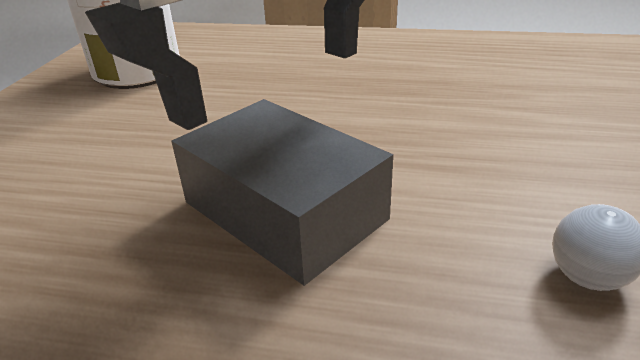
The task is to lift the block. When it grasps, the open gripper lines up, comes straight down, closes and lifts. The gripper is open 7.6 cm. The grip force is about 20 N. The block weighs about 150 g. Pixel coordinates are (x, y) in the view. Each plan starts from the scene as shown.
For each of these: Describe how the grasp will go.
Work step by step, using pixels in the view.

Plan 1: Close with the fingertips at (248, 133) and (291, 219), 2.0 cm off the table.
Way in: a finger hits the block at (305, 186).
Answer: A finger hits the block on the way in.

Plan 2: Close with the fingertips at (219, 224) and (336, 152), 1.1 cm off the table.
Way in: clear.
The fingers overlap it by 2.4 cm from their tips.
Width at the pads: 5.5 cm
Once gripped, the pads press on it head-on.
Weight: about 150 g
Center of mass: (281, 180), 0.4 cm horizontally from the middle of where it's gripped
The pads can hold that.
Answer: It's held firmly, and lifts cleanly.

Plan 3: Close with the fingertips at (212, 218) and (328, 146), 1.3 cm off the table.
Way in: clear.
The fingers overlap it by 2.2 cm from their tips.
Width at the pads: 5.6 cm
Once gripped, the pads press on it head-on.
Weight: about 150 g
Center of mass: (281, 180), 0.8 cm horizontally from the middle of where it's gripped
The pads can hold that.
Answer: It's held firmly, and lifts cleanly.

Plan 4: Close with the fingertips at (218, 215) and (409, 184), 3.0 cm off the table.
Way in: clear.
The fingers overlap it by 0.5 cm from their tips.
They meet a corner or a slope.
That's too steep for friction to hold.
Answer: It slips out as the fingers close.

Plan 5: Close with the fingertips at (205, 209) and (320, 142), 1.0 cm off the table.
Way in: clear.
The fingers overlap it by 2.5 cm from their tips.
Width at the pads: 5.6 cm
Once gripped, the pads press on it head-on.
Weight: about 150 g
Center of mass: (281, 180), 1.8 cm horizontally from the middle of where it's gripped
The pads can hold that.
Answer: It's held firmly, and lifts cleanly.

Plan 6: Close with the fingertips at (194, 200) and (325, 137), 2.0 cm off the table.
Way in: clear.
The fingers overlap it by 1.6 cm from their tips.
Width at the pads: 5.6 cm
Once gripped, the pads press on it about 5° from head-on.
Weight: about 150 g
Center of mass: (281, 180), 1.2 cm horizontally from the middle of where it's gripped
The pads can hold that.
Answer: It's held firmly, and lifts cleanly.
